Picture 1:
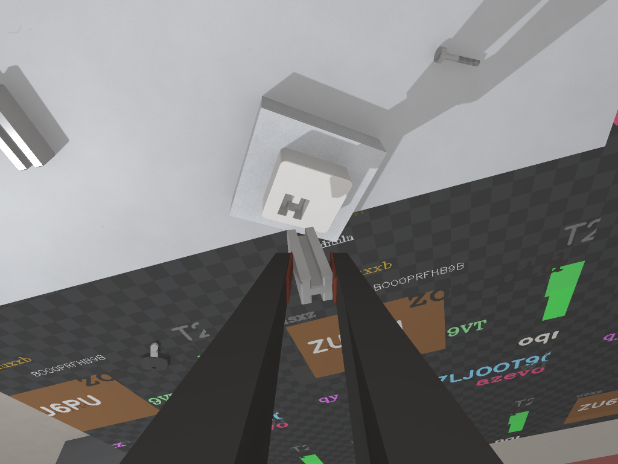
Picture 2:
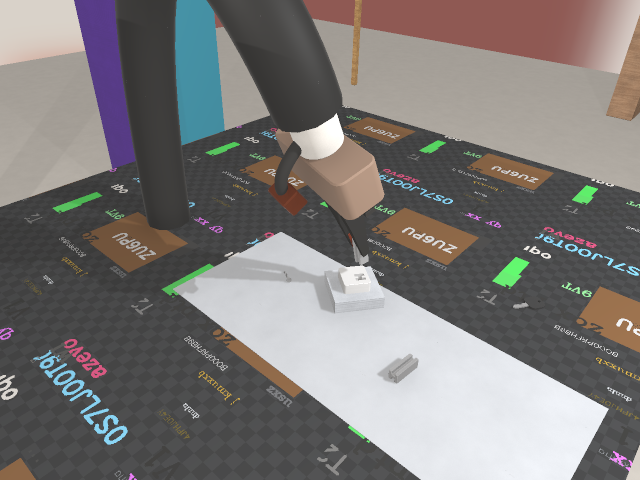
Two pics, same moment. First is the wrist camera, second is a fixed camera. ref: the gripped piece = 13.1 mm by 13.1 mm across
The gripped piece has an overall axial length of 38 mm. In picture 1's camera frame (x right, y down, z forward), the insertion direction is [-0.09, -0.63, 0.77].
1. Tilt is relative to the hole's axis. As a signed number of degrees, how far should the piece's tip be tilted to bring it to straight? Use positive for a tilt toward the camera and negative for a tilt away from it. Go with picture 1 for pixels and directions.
+6.6°

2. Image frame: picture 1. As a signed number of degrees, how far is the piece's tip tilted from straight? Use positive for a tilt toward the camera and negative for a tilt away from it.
-6.6°

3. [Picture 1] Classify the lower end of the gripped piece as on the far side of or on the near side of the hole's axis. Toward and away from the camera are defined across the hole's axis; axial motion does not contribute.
far side

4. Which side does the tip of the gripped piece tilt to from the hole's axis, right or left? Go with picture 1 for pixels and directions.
left

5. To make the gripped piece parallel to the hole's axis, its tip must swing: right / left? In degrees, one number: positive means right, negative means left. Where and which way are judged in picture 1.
+7.2

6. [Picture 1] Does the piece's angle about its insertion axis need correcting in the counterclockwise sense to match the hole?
No.

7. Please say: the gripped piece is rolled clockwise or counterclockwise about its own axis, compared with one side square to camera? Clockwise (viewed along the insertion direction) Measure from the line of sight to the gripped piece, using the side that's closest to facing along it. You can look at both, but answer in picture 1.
clockwise
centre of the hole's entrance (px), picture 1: (293, 207)
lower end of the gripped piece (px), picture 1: (300, 239)
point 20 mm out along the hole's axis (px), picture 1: (295, 230)
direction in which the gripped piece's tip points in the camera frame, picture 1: [-0.21, -0.52, 0.83]
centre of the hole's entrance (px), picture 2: (359, 276)
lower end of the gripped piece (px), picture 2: (361, 261)
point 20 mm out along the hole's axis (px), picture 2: (360, 264)
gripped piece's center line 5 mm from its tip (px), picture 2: (361, 258)
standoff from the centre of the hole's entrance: 23 mm
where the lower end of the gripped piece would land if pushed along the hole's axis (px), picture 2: (360, 275)
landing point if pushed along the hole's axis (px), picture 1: (297, 212)

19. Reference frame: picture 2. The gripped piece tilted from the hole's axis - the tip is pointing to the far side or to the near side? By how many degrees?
1.1 degrees to the near side

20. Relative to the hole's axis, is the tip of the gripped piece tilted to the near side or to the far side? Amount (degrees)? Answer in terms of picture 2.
1.1 degrees to the near side

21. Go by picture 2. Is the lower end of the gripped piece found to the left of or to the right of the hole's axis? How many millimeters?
1 mm right

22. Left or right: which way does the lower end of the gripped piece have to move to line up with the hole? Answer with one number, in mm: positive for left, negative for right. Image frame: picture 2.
+1
